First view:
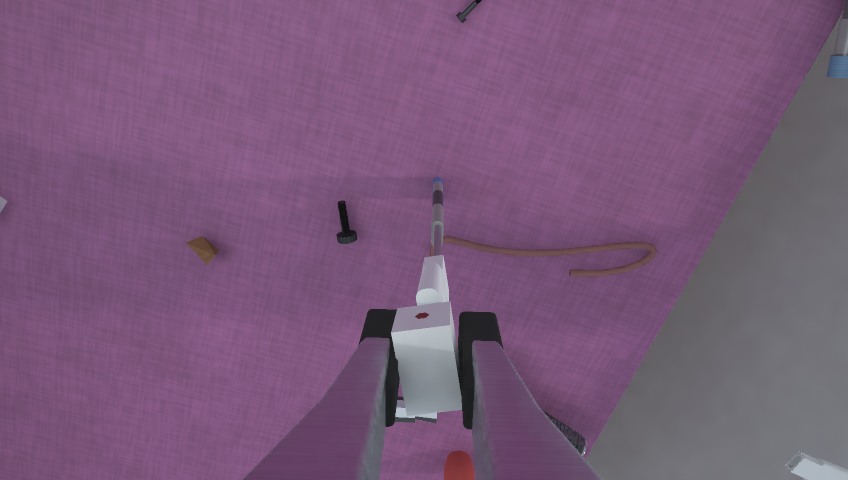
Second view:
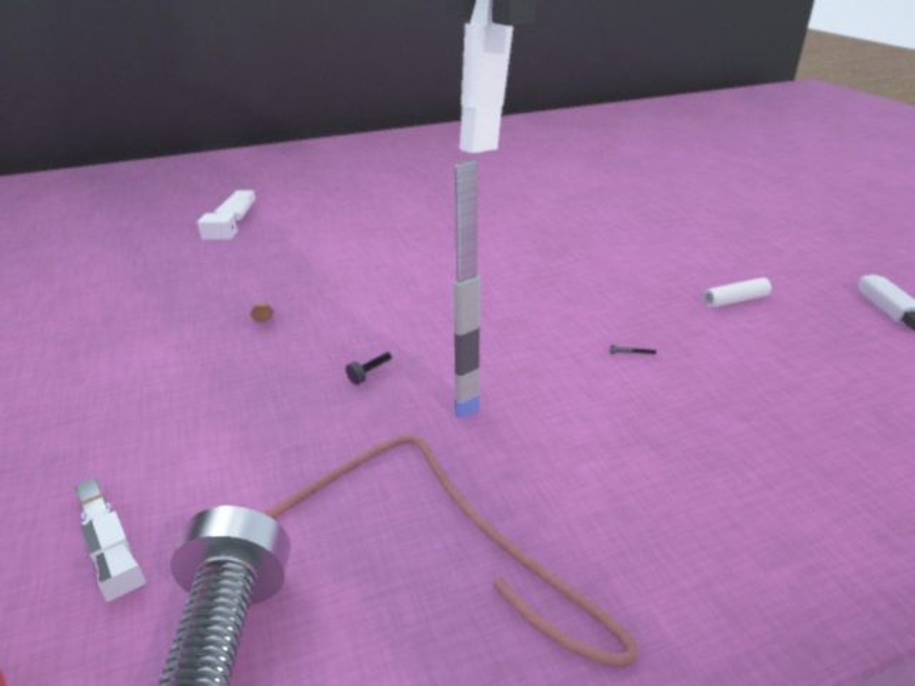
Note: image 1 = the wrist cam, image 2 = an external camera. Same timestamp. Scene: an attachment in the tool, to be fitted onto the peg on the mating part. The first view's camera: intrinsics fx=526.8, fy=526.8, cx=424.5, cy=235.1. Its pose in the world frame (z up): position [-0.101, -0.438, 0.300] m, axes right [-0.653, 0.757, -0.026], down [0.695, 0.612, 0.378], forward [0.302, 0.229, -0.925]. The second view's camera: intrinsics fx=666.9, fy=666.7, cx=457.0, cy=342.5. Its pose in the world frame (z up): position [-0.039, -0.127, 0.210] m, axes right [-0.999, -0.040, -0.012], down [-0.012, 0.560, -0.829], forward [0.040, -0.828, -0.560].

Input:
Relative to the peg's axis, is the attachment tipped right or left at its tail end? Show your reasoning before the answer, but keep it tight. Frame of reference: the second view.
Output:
Leading end at (478, 149)
30 mm back along its center line: (486, 65)
If it were straight, that would be at (479, 67)
The difference has a component of 7.2 px right
At about 2.76 px/mm, that's 7.2 / 2.76 = 2.6 mm
Its tail end leans asin(2.6 / 30) = 5° that way, so its leading end points left
Final answer: Right
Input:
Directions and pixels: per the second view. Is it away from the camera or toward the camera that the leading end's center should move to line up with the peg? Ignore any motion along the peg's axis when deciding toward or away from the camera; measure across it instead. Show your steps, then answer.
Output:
The second view: leading end at (478, 149), peg at (466, 161)
The first view: leading end at (436, 275), peg at (436, 285)
Let g be the gap along the axis, d the offset away from the second view's camera, and s the offset to the right in the second view
s ≈ 4.7 mm
In the second view it looks 4.6 mm out along the axis: 0.95 g + 0.32 d = 4.6
In the first view it looks 0.0 mm across the axis (right is positive): -0.77 d + 0.64 s = 0.0
Solving: g = 3.5 mm, d = 3.9 mm
Final answer: Toward
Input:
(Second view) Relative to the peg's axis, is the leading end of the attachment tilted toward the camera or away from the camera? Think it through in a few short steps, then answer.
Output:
If it were straight, the attachment would be seen about 72° from end-on
It's seen about 78° from end-on
Its tail end leans 78 - 72 = 6° away from the camera, so its leading end points toward the camera
Final answer: Toward
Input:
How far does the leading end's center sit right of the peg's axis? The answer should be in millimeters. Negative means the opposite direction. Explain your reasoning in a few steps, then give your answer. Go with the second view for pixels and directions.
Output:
Leading end at (478, 149), peg at (466, 161)
Gap along the axis ≈ 3.5 mm
Pushed straight on, it lands at (478, 158)
Its miss has a component of 12.2 px right
Scale that way ≈ 2.59 px/mm
Offset = 12.2 / 2.59 = 4.7 mm
Final answer: 4.7
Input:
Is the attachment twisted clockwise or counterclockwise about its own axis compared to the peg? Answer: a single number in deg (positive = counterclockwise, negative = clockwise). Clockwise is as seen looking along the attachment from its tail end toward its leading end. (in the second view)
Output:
10
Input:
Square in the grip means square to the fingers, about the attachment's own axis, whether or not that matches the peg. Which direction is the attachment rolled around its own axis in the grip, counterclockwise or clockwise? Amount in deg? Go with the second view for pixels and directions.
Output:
Counterclockwise, 10°
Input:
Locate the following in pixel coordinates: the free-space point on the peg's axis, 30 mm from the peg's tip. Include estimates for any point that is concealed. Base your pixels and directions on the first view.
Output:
(436, 329)
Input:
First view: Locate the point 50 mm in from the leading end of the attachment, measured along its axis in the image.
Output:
(431, 334)
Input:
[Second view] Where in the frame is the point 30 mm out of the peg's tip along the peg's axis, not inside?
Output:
(465, 79)
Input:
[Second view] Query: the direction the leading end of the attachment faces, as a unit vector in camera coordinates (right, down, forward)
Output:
[-0.08, 0.88, 0.47]
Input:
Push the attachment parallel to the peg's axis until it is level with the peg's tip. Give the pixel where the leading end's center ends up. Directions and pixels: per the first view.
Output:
(436, 270)
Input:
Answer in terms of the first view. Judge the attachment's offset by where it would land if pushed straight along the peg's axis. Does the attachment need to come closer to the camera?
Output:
No.
